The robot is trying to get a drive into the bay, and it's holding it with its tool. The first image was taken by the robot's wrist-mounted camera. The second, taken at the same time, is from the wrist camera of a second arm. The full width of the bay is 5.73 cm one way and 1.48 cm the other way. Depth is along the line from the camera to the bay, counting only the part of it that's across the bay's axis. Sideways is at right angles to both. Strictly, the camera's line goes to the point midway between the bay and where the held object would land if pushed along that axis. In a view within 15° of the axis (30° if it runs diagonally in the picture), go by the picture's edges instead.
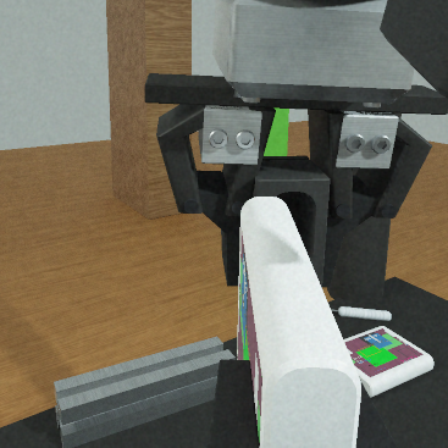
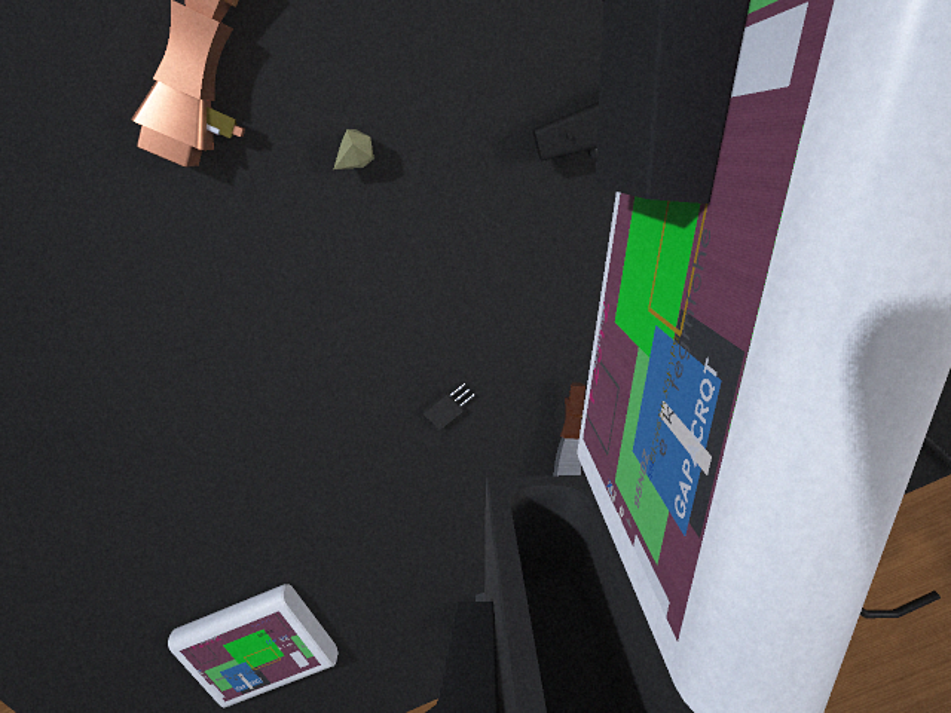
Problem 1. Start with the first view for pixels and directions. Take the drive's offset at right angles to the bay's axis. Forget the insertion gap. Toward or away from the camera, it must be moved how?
Away from the camera
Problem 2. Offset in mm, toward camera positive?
6.5 mm
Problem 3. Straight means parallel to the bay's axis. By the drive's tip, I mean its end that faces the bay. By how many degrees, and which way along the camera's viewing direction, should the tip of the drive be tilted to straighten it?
2° toward the camera
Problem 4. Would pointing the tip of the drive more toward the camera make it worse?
No
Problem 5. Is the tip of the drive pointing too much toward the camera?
No
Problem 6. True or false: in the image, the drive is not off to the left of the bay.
False
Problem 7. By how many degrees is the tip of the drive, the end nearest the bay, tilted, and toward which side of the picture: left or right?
4° to the right
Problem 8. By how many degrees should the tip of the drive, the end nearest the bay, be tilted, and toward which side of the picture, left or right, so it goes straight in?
4° to the left
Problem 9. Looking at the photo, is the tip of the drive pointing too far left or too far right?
It's pointing too far right.
